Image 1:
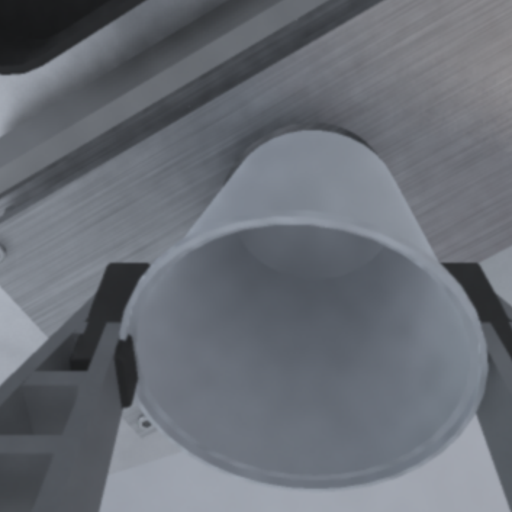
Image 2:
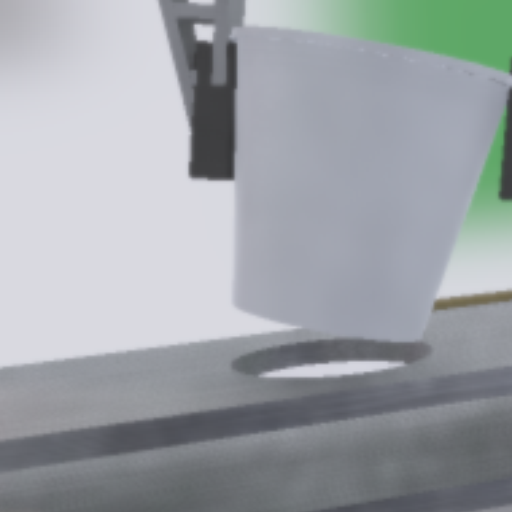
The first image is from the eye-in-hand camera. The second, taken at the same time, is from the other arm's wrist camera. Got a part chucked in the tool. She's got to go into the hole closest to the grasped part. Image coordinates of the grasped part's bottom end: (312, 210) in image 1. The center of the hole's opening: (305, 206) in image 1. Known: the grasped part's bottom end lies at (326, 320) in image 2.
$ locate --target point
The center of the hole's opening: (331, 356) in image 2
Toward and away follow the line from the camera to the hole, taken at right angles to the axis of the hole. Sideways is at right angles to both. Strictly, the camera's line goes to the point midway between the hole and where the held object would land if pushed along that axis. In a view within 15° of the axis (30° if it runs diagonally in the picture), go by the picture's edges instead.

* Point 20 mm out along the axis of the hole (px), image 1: (322, 241)
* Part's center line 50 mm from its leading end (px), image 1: (300, 343)
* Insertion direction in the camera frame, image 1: [-0.14, -0.46, 0.88]
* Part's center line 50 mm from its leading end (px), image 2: (368, 95)
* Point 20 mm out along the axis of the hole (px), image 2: (324, 268)
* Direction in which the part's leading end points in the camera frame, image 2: [-0.18, 0.97, 0.15]
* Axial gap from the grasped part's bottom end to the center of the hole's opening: 8.7 mm
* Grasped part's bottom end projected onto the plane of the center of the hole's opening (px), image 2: (329, 358)
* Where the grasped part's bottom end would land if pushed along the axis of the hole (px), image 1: (305, 196)

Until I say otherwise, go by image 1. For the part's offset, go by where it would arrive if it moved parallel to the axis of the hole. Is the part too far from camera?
No

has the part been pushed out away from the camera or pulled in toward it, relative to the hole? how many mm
pulled in toward the camera, 2.6 mm

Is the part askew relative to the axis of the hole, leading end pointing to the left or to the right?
Right

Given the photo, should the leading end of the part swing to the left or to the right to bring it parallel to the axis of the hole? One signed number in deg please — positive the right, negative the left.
-15

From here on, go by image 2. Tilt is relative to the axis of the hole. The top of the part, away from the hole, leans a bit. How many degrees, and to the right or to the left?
15° to the right

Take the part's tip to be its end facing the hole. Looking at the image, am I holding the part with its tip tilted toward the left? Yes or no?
Yes

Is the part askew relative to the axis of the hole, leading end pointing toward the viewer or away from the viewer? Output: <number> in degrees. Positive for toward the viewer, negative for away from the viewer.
2

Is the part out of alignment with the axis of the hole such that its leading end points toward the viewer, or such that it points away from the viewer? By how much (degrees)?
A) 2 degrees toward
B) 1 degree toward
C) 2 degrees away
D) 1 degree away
A
